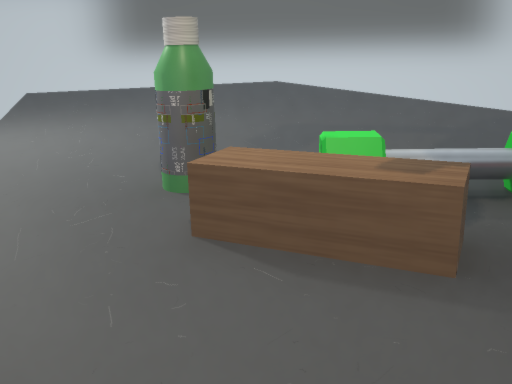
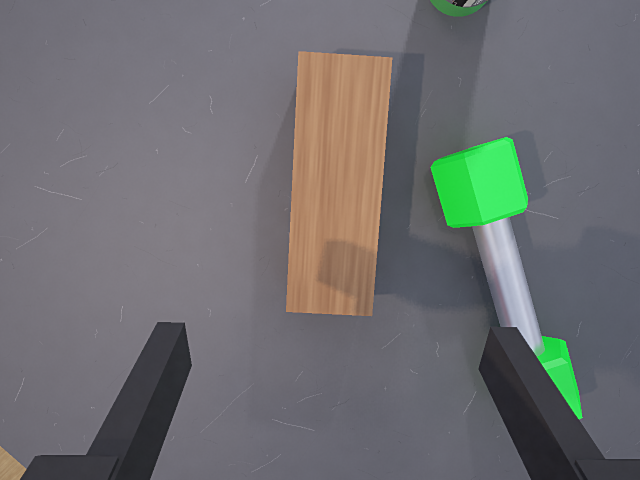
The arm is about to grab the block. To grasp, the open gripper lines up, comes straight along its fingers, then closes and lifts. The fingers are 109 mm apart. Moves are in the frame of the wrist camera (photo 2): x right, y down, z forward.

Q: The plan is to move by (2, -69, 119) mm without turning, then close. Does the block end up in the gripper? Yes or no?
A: Yes

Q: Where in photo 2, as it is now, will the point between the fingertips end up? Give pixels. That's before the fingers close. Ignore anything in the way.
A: (333, 194)

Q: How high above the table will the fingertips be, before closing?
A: 23 mm

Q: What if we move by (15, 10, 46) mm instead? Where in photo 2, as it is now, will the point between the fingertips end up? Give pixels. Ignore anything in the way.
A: (363, 342)

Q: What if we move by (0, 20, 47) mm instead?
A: (333, 360)

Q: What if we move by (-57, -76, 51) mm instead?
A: (218, 164)

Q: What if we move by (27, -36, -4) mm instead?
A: (411, 247)
